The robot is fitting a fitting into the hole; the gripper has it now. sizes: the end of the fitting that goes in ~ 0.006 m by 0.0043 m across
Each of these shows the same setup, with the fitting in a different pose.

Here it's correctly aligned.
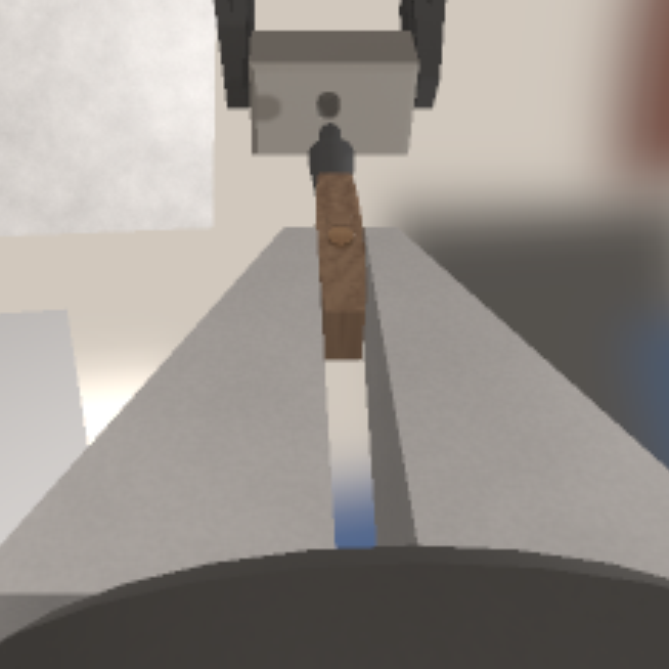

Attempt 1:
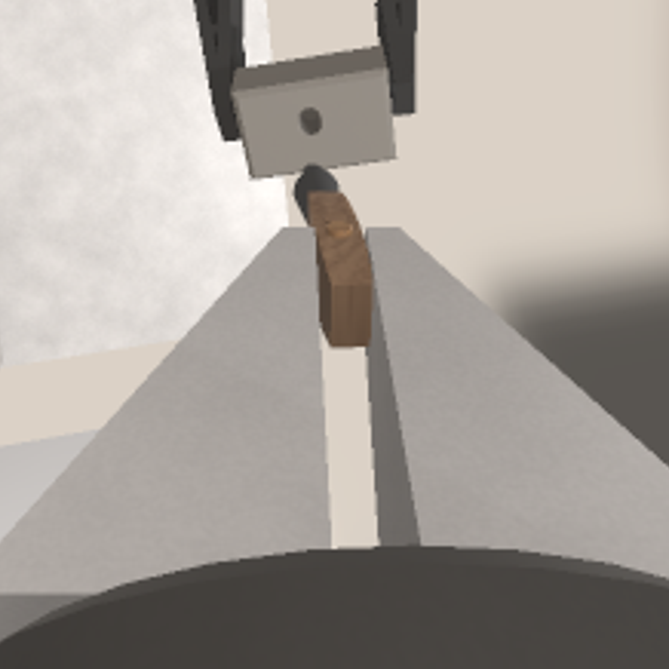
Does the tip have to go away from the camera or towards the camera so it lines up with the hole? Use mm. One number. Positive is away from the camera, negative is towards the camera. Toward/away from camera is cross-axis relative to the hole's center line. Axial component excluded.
-3
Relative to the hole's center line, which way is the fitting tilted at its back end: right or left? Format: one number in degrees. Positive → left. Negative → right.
-6
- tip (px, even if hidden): (311, 175)
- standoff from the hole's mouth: 20 mm

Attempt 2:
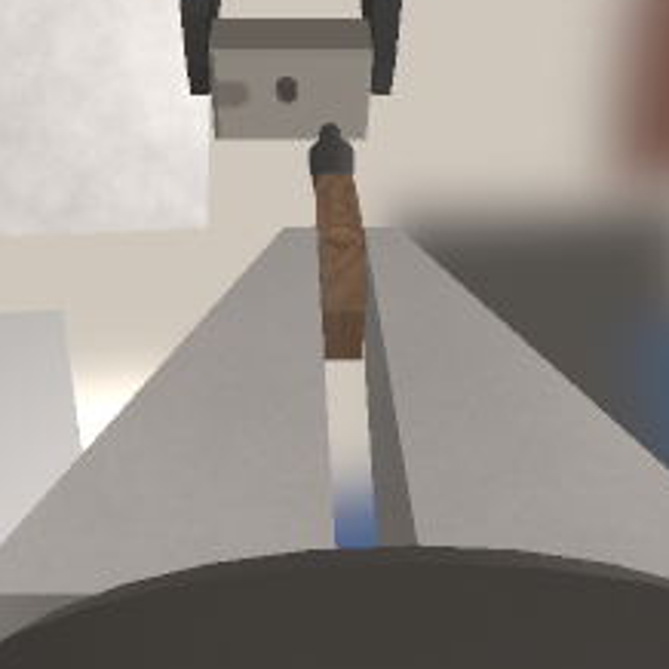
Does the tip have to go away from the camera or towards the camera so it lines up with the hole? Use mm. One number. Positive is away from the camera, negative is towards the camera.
0
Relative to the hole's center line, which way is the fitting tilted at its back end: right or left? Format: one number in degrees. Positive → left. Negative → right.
0
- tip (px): (329, 134)
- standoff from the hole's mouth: 17 mm

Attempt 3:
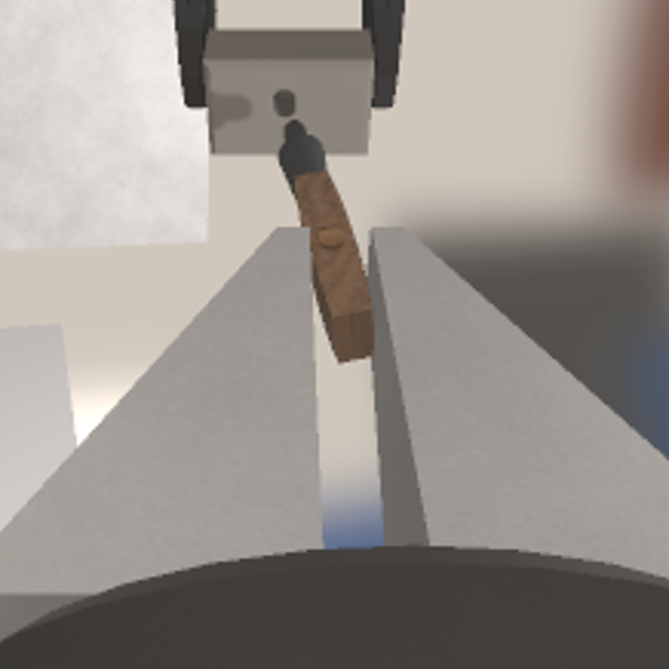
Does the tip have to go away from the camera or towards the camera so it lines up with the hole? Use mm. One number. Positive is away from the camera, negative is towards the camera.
0
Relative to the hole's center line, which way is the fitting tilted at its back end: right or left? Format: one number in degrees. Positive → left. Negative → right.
-9
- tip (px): (294, 130)
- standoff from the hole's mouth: 10 mm

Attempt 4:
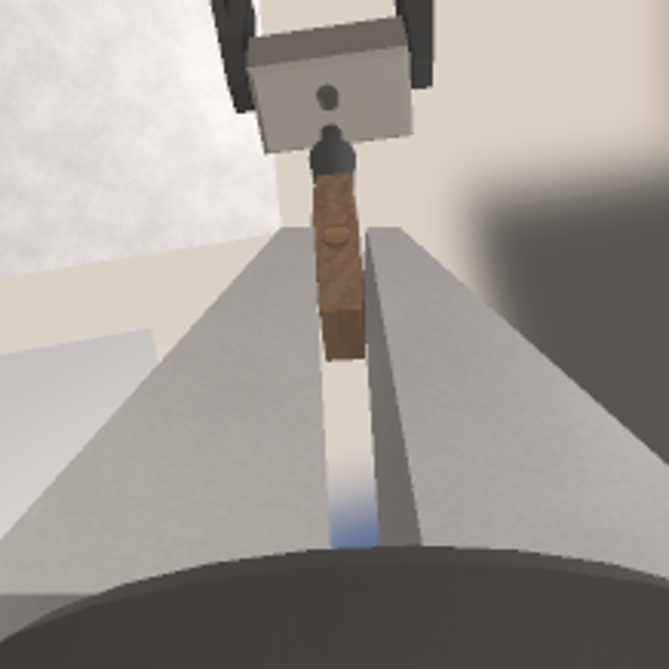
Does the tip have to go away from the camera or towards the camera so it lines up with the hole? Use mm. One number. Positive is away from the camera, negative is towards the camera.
2
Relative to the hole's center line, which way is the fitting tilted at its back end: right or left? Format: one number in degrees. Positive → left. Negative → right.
0
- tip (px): (331, 135)
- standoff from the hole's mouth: 18 mm

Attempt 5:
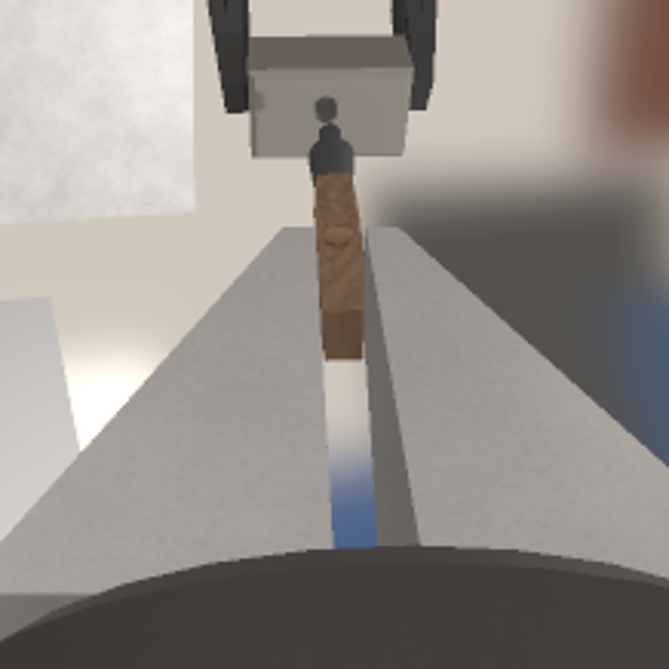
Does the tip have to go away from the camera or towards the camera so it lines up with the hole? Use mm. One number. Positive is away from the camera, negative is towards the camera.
3
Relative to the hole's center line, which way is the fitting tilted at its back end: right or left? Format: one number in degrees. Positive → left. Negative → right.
2
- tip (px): (329, 134)
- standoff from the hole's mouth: 14 mm
